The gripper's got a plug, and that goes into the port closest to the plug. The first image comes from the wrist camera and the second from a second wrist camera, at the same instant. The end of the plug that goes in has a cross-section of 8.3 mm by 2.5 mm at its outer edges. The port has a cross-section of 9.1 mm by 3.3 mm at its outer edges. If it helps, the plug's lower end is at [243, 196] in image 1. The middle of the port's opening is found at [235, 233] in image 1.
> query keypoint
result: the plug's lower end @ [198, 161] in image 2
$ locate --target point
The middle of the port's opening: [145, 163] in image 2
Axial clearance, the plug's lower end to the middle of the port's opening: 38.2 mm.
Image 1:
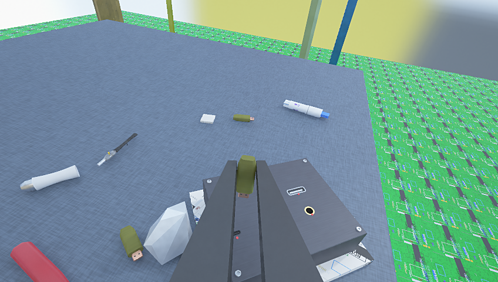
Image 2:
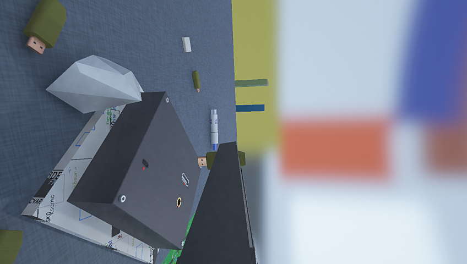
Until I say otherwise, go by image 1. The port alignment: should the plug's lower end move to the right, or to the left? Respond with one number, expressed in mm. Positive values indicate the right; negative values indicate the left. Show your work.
Leading end at [243, 196], port at [235, 233]
Gap along the axis ≈ 38.2 mm
Pushed straight in, it lands at [240, 224]
Its miss has a component of 3.8 px to the right
Scale that way ≈ 1.17 px/mm
Offset = 3.8 / 1.17 = 3.2 mm
Final answer: -3.2

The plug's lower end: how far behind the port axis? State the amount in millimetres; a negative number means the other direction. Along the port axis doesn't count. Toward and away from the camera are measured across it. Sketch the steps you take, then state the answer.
Image 1: leading end at [243, 196], port at [235, 233]
Image 2: leading end at [198, 161], port at [145, 163]
Let g be the gap along the axis, d the offset away from image 1's camera, and s the offset to the right in image 1
s ≈ 3.3 mm
In image 1 it looks 26.3 mm out along the axis: 0.5 g + 0.87 d - 0.01 s = 26.3
In image 2 it looks 36.9 mm out along the axis: 0.84 g + 0.44 d + 0.31 s = 36.9
Solving: g = 38.4 mm, d = 8.2 mm
Final answer: 8.2

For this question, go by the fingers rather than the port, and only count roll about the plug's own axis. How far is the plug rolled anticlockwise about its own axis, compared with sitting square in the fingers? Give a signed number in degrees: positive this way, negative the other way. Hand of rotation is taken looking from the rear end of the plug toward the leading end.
-6

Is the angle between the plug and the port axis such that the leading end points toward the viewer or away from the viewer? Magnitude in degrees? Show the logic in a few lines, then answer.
Leading end at [243, 196]
30 mm back along its center line: [247, 164]
If it were straight, that would be at [246, 168]
The difference has a component of 4.5 px away from the viewer
At about 1.02 px/mm, that's 4.5 / 1.02 = 4.4 mm
Its rear end leans asin(4.4 / 30) = 8° that way, so its leading end points toward the viewer
Final answer: 8° toward

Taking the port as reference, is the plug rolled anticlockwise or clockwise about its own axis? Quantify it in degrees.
27° clockwise

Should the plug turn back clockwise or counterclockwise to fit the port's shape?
counterclockwise
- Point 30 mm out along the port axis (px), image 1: [237, 212]
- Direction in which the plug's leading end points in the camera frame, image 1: [-0.11, 0.86, 0.50]
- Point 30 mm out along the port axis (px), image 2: [183, 164]
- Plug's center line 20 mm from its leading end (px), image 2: [224, 160]
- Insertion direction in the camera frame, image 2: [-0.98, 0.01, 0.17]
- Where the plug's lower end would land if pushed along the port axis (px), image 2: [152, 160]

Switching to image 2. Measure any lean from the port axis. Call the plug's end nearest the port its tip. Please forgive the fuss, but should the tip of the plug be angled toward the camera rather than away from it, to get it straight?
No

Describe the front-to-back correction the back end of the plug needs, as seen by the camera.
Leaning toward the camera

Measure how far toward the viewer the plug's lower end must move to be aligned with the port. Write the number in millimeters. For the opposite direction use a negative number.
8.8

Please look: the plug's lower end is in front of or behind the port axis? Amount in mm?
8.8 mm behind
